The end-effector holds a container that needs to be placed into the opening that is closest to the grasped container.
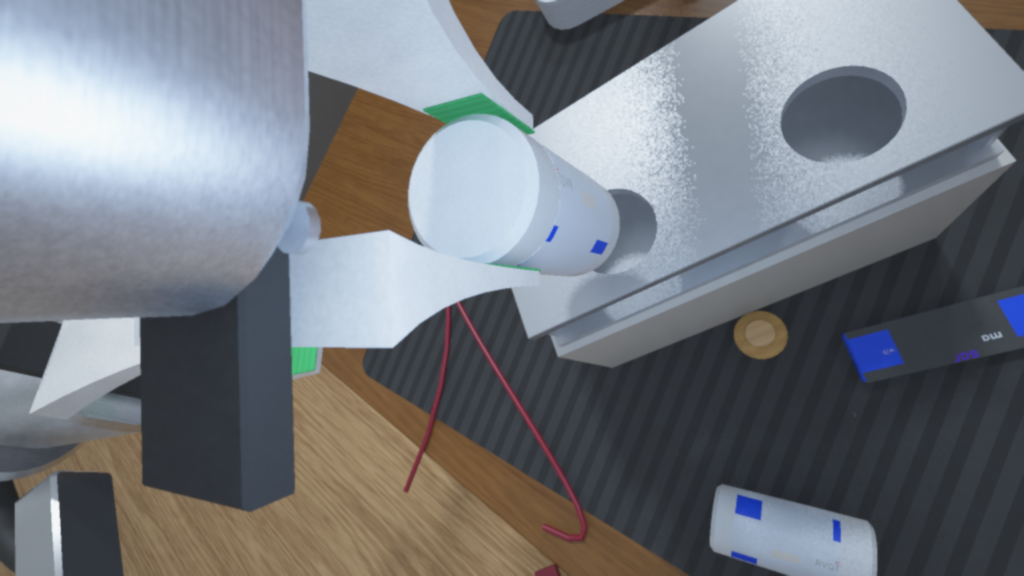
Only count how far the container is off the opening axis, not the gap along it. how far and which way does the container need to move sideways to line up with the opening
4.6 mm right
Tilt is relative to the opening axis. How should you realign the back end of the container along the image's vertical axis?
Tilt it up
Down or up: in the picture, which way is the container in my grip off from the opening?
down
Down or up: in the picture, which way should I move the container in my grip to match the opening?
up
